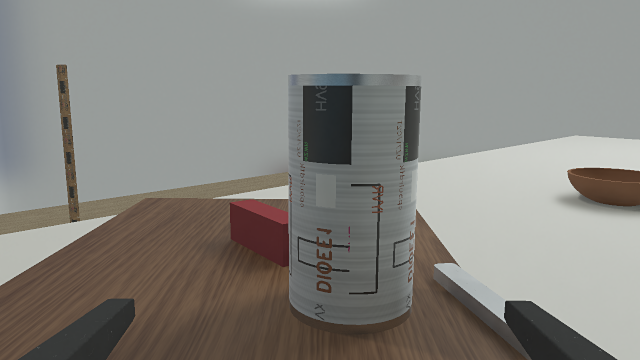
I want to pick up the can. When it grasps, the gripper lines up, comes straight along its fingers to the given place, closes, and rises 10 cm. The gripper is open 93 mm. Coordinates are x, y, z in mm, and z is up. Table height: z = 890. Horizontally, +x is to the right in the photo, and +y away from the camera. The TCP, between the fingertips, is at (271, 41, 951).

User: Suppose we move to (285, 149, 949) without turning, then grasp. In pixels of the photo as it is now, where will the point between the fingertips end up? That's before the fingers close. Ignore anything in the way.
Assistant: (350, 212)

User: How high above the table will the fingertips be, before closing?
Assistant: 59 mm

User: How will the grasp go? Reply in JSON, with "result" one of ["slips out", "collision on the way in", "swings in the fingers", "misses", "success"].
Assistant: {"result": "slips out"}

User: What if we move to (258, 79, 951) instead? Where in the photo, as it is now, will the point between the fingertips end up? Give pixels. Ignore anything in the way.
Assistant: (281, 257)
